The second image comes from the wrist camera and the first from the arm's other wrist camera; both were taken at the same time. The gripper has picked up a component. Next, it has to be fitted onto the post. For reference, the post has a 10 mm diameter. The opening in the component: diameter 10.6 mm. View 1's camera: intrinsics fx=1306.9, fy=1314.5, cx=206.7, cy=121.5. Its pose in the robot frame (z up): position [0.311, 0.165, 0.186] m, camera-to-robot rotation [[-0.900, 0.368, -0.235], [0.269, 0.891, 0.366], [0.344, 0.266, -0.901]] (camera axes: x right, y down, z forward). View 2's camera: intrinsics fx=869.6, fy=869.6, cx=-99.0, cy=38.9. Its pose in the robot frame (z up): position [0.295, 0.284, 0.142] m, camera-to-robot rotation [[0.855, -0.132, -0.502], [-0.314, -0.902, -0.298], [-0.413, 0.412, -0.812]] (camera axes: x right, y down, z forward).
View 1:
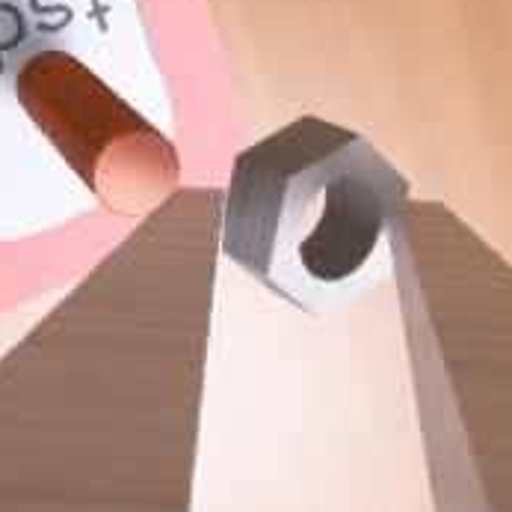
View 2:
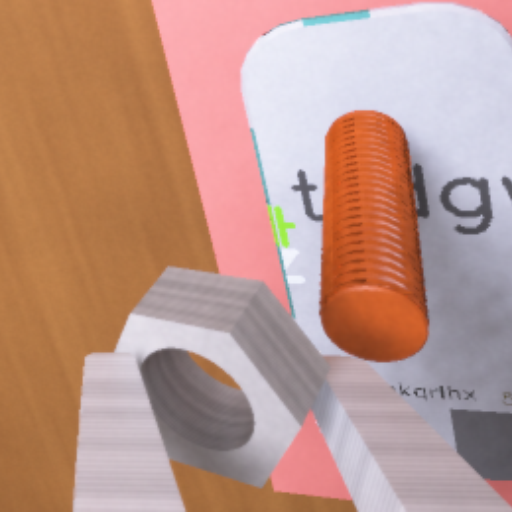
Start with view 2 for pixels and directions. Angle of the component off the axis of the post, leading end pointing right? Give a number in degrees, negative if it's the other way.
+15
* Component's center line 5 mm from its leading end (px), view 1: [318, 217]
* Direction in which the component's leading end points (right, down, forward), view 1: [-0.58, -0.25, 0.78]
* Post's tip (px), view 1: [137, 173]
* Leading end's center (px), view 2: [230, 343]
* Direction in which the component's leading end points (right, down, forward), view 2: [0.64, -0.35, 0.69]
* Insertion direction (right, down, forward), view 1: [-0.34, -0.27, 0.90]
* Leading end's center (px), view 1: [286, 202]
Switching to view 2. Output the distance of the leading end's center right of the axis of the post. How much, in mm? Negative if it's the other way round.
-13
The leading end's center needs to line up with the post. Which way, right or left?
Right
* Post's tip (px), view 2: [373, 326]
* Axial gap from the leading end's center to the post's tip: 9 mm
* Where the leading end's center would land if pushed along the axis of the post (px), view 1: [251, 174]
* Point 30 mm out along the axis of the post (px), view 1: [243, 282]
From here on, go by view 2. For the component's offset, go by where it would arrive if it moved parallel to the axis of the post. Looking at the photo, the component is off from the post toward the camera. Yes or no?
Yes
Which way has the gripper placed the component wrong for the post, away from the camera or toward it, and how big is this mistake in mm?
Toward the camera, 3 mm.
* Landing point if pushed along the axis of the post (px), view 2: [239, 282]
